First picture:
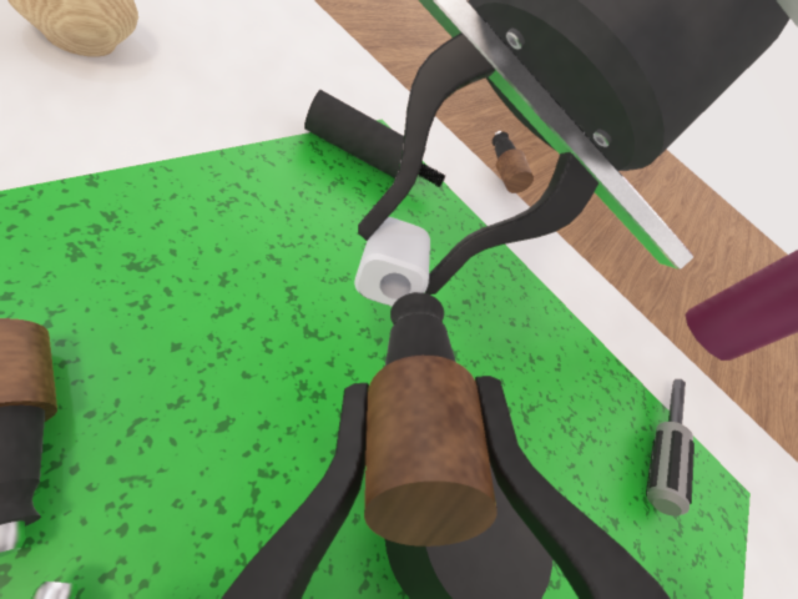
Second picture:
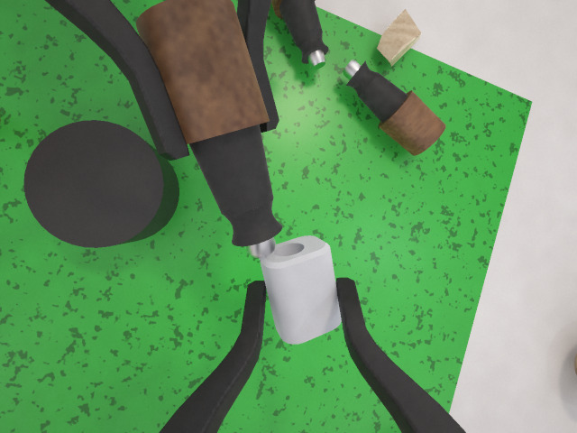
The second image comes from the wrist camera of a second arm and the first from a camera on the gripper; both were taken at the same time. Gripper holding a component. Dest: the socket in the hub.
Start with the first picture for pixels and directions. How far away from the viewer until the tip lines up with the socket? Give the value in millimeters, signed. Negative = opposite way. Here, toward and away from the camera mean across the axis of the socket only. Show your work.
The first picture: tip at [416, 301], socket at [395, 286]
The second picture: tip at [262, 251], socket at [289, 249]
Let g be the gap along the axis, d the offset away from the first picture's camera, and s the offset to the right in the first picture
s ≈ 6.7 mm
In the first picture it looks 3.5 mm out along the axis: 0.56 g + 0.83 d - 0.04 s = 3.5
In the second picture it looks 0.9 mm out along the axis: 0.92 g + 0.33 d - 0.19 s = 0.9
Solving: g = 1.0 mm, d = 3.9 mm
Answer: -3.9
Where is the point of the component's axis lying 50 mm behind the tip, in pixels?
[426, 455]
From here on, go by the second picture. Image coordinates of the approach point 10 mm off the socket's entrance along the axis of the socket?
[282, 217]
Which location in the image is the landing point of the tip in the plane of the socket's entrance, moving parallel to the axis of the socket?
[263, 254]
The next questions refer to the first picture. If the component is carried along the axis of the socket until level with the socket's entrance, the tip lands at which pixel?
[416, 300]
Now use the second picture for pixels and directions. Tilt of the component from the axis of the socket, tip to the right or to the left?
Right
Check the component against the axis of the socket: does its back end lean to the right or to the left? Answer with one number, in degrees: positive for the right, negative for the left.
-5
